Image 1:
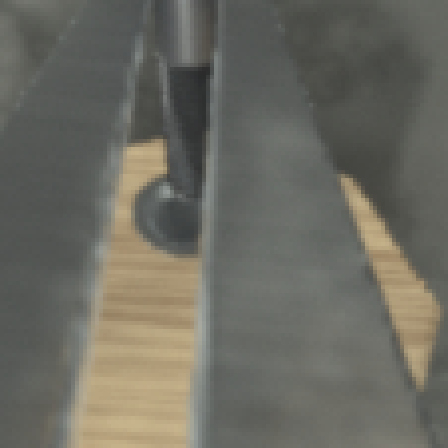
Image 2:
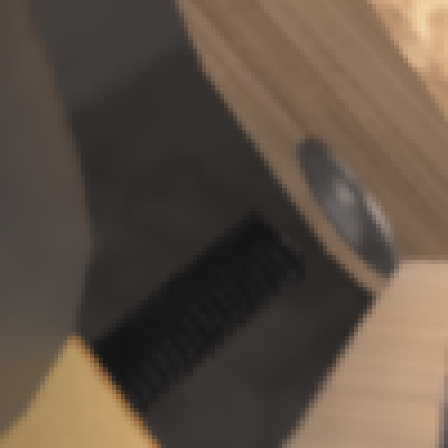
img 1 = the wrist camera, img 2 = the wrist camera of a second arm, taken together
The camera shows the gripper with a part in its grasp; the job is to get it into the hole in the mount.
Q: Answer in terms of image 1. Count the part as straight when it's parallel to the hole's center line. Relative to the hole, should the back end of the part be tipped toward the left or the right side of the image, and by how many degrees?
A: Toward the right side, 7 degrees

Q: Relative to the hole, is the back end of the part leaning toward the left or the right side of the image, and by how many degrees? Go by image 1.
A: Toward the left side, 7 degrees

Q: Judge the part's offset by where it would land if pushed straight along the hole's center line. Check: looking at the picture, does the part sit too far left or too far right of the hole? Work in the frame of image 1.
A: Too far right

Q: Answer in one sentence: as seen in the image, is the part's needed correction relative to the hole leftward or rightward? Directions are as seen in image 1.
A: Its needed correction is leftward.

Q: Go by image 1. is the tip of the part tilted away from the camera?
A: yes

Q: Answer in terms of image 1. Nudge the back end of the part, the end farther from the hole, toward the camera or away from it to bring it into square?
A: Away from it

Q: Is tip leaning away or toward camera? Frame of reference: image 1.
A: away
